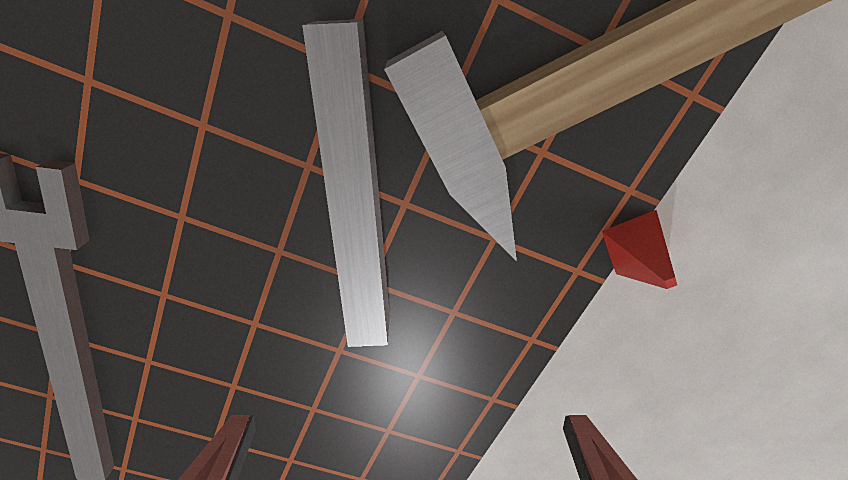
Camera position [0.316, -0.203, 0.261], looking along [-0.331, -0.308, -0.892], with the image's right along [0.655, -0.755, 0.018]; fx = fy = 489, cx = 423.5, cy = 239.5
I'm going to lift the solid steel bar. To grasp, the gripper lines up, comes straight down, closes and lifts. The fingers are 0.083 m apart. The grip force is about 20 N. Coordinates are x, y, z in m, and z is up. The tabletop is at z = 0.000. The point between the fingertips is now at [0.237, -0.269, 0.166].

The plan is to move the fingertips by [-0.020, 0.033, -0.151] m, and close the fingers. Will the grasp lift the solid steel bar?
Yes

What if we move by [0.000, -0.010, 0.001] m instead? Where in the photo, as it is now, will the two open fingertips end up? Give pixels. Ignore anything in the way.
[284, 441] and [588, 441]

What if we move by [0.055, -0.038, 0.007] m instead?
[504, 393] and [842, 393]

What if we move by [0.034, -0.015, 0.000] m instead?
[378, 372] and [702, 373]

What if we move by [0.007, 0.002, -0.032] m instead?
[290, 327] and [548, 328]

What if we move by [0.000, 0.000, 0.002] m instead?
[252, 427] and [565, 427]

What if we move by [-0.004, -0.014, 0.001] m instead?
[291, 457] and [590, 456]
